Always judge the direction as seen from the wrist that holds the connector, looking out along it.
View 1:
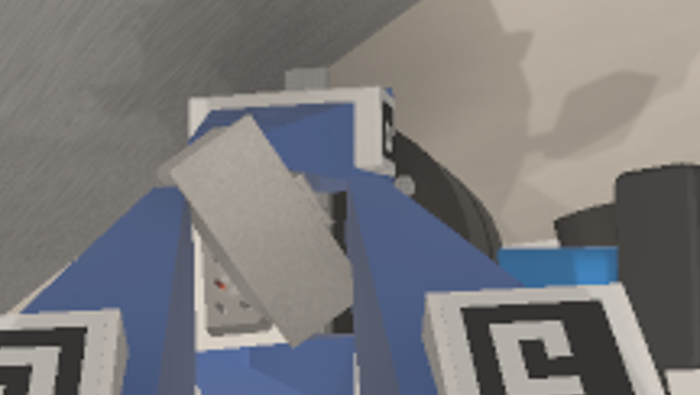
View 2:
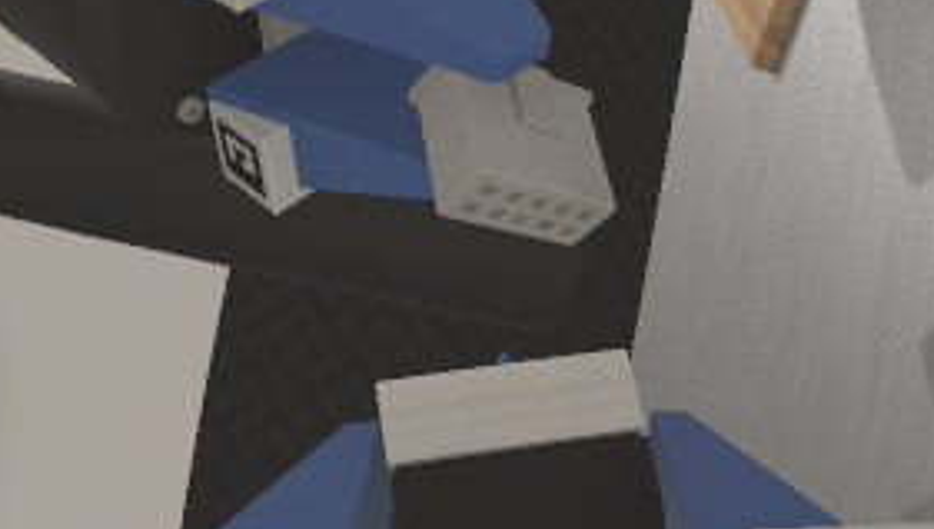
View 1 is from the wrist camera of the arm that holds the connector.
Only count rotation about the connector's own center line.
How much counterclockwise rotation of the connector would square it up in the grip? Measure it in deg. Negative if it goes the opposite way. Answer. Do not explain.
-31.8
